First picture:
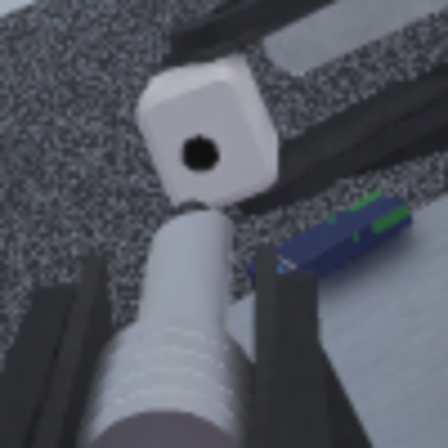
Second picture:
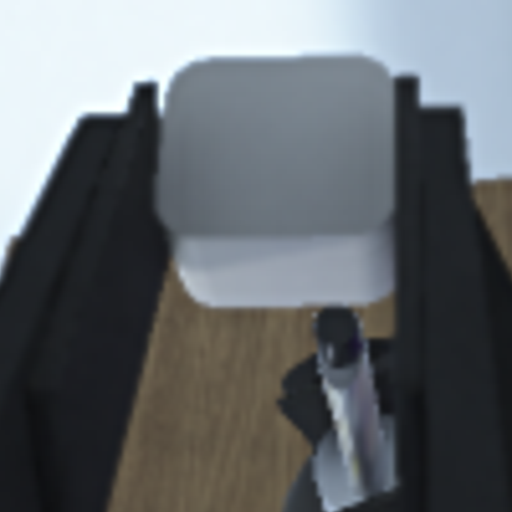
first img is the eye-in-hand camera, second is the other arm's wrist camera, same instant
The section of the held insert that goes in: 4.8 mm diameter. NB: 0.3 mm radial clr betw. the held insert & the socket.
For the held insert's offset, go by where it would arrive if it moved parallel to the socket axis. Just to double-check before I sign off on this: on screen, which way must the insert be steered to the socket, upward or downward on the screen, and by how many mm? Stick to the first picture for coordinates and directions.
Upward, 1.0 mm
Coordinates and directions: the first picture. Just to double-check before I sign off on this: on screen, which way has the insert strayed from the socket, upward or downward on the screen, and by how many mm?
Downward, 1.0 mm
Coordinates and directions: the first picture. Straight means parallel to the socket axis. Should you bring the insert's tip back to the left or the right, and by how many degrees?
The right, 2°
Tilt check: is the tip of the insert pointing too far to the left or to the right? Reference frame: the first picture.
left
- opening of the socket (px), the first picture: (199, 154)
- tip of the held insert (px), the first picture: (192, 218)
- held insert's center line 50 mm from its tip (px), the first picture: (173, 404)
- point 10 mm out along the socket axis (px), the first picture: (195, 172)
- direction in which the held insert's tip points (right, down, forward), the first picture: [-0.01, -0.21, 0.98]
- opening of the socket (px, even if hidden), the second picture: (304, 210)
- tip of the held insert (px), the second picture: (335, 324)
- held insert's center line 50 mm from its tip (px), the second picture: (370, 470)
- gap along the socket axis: 27.8 mm
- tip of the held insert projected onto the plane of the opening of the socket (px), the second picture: (318, 213)
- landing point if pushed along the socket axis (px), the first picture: (205, 161)
